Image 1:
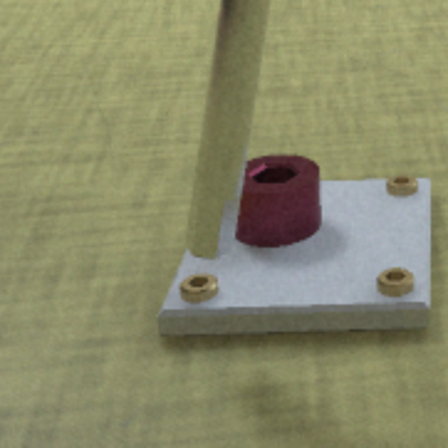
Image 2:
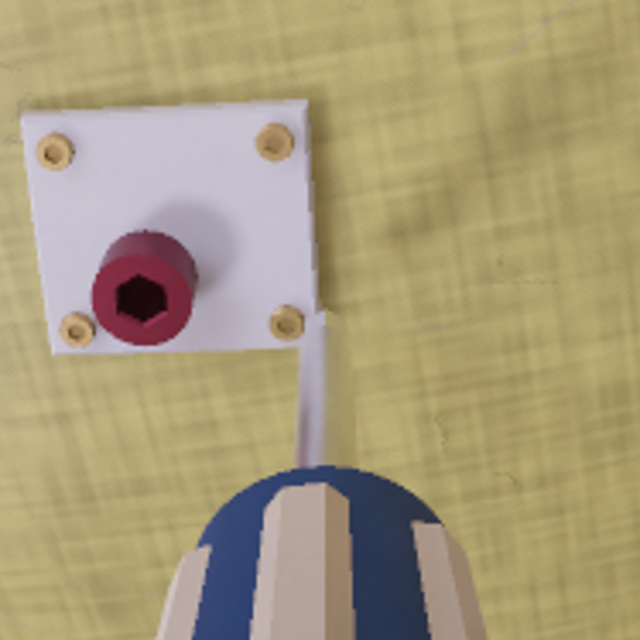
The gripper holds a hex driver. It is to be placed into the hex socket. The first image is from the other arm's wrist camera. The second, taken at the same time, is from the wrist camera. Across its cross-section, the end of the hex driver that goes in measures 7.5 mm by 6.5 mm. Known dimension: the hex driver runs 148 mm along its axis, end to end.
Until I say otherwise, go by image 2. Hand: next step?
Swing the hex driver's back end 2.4 degrees to the right and 10.4 degrees further from the camera, pivoting on its leading end. Twist it 3.0 degrees anticlockwise, as seen from its back end. Shift the hex driver 29 mm to the left and 1 mm nearer to the camera. Then guide it straight in.
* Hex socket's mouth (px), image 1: (274, 173)
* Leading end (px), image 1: (208, 249)
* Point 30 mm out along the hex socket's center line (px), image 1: (267, 12)
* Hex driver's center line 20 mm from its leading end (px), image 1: (226, 128)
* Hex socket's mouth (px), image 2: (141, 301)
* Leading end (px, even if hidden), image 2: (325, 331)
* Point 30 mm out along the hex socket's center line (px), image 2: (114, 394)
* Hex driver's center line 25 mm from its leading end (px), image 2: (325, 381)
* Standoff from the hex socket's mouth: 1 mm
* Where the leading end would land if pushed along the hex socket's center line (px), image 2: (325, 329)
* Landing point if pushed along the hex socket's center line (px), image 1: (208, 254)
